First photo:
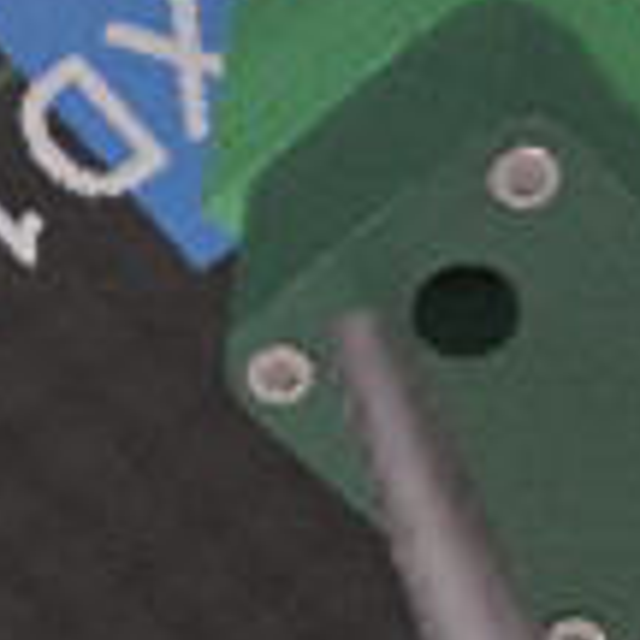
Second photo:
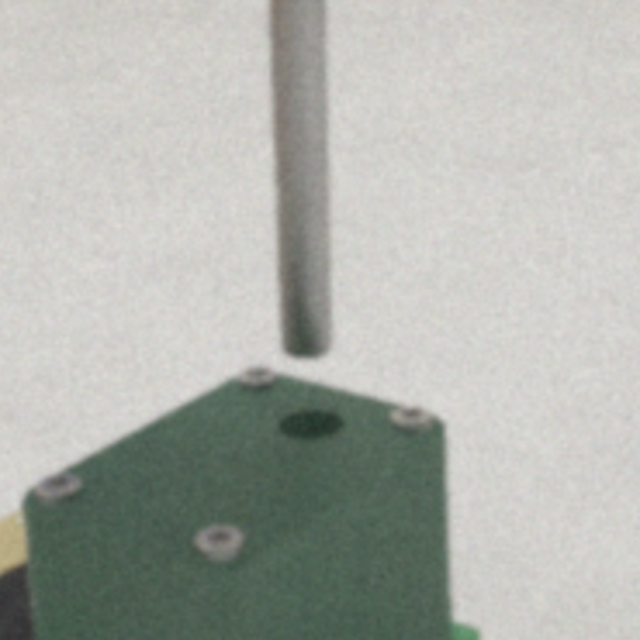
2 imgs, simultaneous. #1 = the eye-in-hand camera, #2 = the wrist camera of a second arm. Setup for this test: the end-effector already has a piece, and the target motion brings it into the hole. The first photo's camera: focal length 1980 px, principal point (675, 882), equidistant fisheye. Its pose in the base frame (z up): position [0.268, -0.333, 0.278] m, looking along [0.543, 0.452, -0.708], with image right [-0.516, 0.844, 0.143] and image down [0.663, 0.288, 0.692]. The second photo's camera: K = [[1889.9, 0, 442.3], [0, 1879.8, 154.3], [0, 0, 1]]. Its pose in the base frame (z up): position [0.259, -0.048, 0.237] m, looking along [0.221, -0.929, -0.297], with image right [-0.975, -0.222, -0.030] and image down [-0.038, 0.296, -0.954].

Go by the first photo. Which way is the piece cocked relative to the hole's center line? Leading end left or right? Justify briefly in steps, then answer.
Leading end at (371, 348)
30 mm back along its center line: (445, 539)
If it were straight, that would be at (379, 543)
The difference has a component of 65.3 px right
At about 13.68 px/mm, that's 65.3 / 13.68 = 4.8 mm
Its back end leans asin(4.8 / 30) = 9° that way, so its leading end points left
=> Left
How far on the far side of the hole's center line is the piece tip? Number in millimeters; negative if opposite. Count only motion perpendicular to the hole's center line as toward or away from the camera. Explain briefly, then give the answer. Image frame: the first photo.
The first photo: leading end at (371, 348), hole at (466, 311)
The second photo: leading end at (306, 345), hole at (312, 424)
Let g be the gap along the axis, d the offset away from the first photo's camera, and s the offset to the right in the first photo
s ≈ -8.5 mm
In the first photo it looks 2.0 mm out along the axis: 0.46 g + 0.88 d + 0.05 s = 2.0
In the second photo it looks 11.6 mm out along the axis: 0.9 g - 0.1 d - 0.41 s = 11.6
Solving: g = 8.8 mm, d = -1.9 mm
=> -1.9
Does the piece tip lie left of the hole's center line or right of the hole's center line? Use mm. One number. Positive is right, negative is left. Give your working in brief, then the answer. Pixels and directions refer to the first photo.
Leading end at (371, 348), hole at (466, 311)
Gap along the axis ≈ 8.7 mm
Pushed straight in, it lands at (370, 302)
Its miss has a component of 95.1 px left
Scale that way ≈ 11.23 px/mm
Offset = 95.1 / 11.23 = 8.5 mm
=> -8.5
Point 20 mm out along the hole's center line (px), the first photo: (480, 424)
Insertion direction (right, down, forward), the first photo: [-0.14, -0.69, 0.71]
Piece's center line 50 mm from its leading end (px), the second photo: (297, 33)
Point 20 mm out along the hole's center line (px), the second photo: (304, 296)
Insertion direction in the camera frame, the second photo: [0.03, 0.95, 0.30]
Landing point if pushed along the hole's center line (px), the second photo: (309, 399)
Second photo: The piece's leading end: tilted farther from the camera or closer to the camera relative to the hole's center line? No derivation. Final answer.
Farther
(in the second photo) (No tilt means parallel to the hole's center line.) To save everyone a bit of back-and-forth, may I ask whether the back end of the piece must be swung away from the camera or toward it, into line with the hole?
Away
